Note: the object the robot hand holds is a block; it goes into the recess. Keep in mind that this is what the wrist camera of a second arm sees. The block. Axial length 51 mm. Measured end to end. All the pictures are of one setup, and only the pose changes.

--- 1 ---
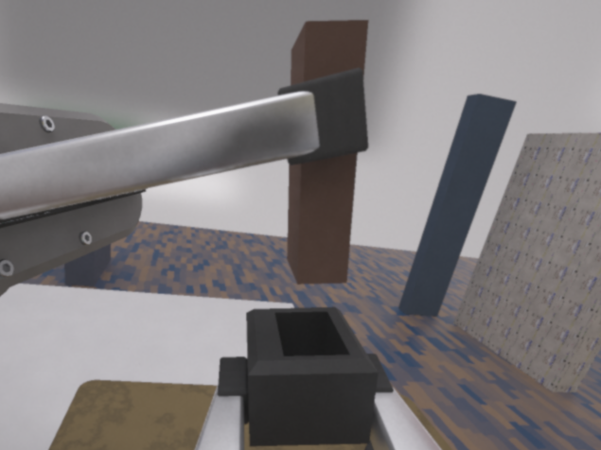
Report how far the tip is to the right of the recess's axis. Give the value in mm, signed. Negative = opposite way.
+1
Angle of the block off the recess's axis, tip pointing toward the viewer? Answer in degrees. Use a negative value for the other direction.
0
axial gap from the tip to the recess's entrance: 18 mm

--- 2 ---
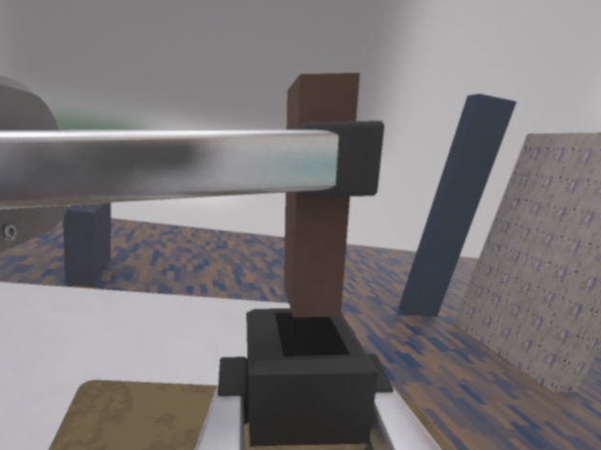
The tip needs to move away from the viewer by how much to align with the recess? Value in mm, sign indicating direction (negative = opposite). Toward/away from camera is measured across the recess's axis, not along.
0
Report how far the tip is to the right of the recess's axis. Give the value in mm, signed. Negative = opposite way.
0
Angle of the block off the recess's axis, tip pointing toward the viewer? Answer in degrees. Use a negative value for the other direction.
0
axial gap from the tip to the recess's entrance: 9 mm

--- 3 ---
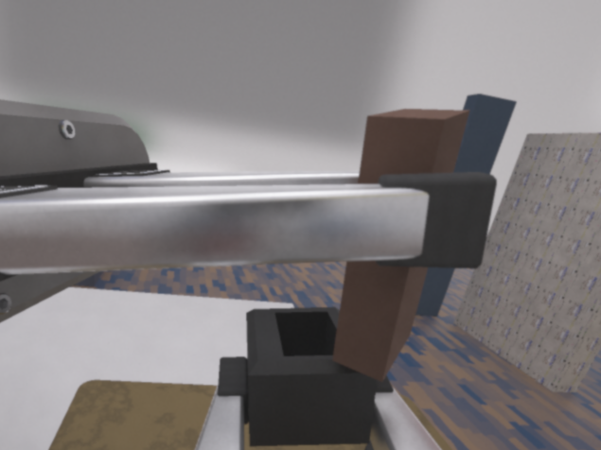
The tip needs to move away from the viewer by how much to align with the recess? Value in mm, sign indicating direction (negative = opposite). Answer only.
+8
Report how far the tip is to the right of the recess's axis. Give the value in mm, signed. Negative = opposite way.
+16
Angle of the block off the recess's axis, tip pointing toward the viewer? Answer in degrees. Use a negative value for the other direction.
-8
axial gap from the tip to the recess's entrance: 2 mm

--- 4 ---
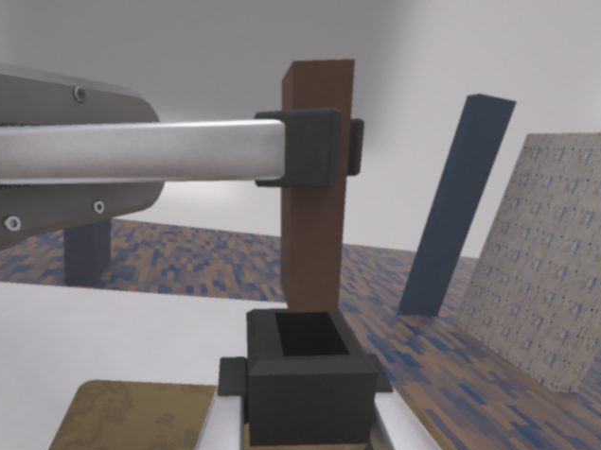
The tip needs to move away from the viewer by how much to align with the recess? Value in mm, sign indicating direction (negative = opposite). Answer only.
+2
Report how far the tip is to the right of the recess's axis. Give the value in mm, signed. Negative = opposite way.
-1
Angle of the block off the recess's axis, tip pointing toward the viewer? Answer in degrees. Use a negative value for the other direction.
0
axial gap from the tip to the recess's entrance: 11 mm

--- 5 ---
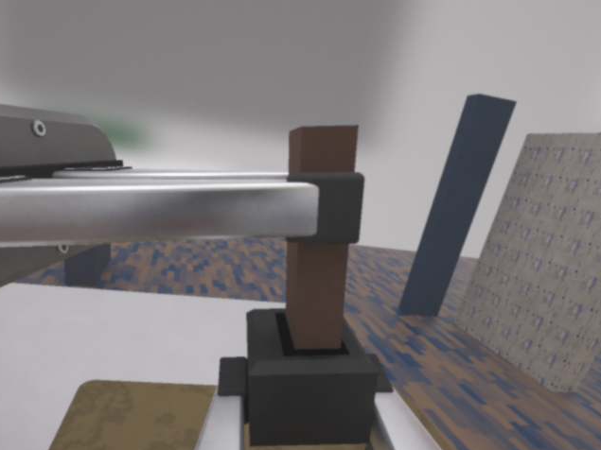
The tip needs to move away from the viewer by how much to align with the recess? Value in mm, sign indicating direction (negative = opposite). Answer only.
-1
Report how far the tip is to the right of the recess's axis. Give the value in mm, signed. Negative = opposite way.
+1
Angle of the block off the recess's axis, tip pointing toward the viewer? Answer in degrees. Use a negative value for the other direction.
0
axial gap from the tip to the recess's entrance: 0 mm

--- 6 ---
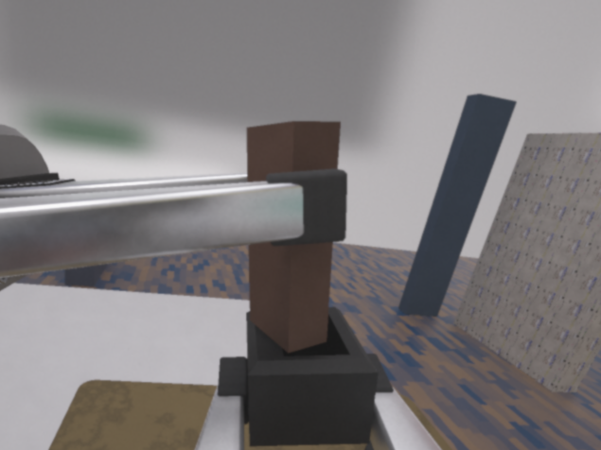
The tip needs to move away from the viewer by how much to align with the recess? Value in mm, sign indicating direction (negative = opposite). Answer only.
+2
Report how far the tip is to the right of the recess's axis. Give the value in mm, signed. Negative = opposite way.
-6
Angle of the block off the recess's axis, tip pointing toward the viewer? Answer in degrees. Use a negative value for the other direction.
0
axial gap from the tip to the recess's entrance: 1 mm

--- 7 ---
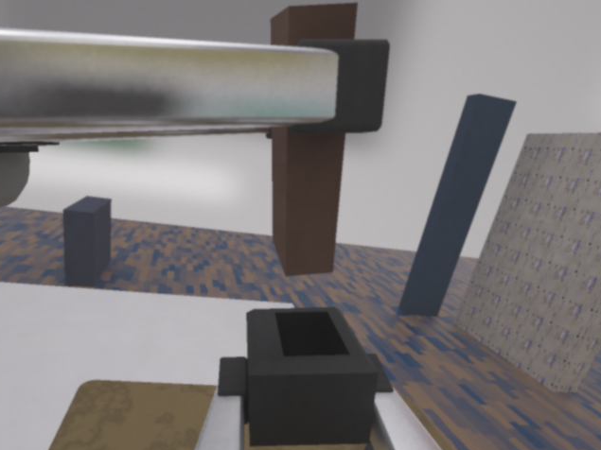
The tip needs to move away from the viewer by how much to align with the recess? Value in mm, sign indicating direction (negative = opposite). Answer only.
-2
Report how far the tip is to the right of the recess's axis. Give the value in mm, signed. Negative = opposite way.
-3
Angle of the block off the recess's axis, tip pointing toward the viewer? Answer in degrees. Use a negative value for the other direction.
-11
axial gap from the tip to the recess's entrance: 21 mm

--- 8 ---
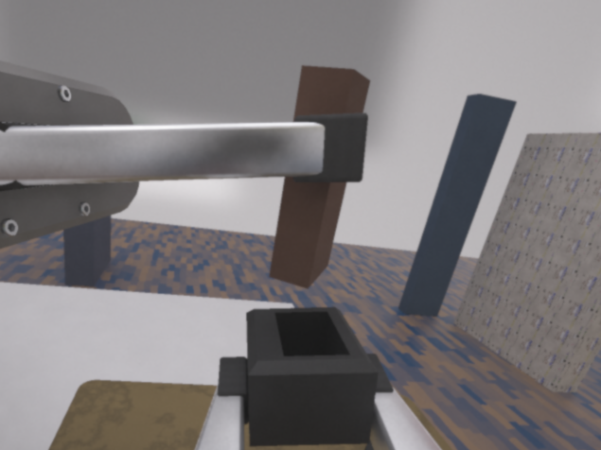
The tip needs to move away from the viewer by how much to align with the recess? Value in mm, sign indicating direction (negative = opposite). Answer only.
-13
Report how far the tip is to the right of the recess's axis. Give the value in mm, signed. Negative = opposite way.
-3
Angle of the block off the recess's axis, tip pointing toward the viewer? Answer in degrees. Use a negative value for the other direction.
-4
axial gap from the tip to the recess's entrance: 13 mm
